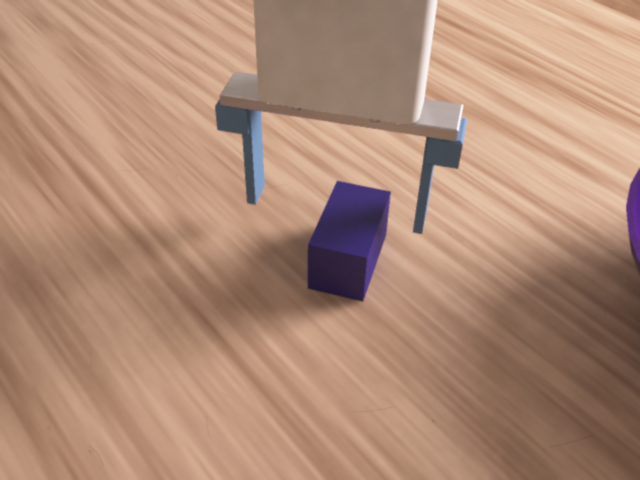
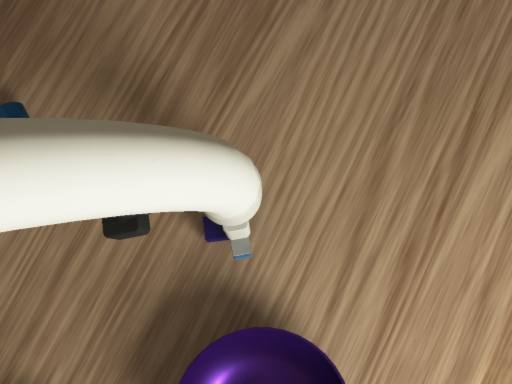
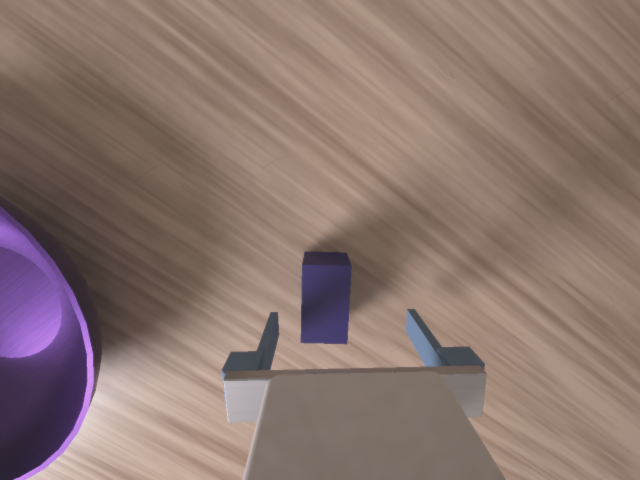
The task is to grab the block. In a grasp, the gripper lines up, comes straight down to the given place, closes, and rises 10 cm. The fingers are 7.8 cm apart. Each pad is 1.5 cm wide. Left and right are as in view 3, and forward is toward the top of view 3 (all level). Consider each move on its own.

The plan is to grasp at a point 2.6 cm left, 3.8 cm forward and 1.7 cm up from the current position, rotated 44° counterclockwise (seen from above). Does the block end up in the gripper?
No.

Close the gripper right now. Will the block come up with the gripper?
Yes

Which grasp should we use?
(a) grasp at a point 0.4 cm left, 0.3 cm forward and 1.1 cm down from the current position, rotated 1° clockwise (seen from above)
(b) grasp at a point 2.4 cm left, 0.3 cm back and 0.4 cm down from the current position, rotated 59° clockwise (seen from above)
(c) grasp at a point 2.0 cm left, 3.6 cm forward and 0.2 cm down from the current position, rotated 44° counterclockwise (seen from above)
(a)

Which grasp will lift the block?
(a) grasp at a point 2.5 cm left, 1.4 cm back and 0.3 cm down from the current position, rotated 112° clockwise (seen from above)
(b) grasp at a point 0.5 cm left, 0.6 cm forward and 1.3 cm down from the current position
(b)

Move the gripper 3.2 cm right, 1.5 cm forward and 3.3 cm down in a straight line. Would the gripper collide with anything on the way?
Yes.

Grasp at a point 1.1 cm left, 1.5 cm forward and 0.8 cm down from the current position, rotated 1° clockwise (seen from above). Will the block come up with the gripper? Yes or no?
Yes

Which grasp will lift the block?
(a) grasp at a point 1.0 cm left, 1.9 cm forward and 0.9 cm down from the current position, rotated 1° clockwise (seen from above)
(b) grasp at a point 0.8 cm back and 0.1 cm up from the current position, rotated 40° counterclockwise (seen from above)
(a)

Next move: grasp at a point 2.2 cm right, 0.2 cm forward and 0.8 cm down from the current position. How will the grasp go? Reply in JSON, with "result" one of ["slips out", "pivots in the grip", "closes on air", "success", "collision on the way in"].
{"result": "collision on the way in"}

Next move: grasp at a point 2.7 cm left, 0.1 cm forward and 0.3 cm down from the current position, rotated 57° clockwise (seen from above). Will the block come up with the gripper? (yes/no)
no

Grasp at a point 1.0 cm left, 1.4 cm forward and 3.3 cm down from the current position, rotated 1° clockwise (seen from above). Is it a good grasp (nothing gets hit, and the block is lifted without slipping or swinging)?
No

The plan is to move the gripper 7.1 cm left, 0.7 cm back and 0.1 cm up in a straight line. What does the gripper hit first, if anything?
The block

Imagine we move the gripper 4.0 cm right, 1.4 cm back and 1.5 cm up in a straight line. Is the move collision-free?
No
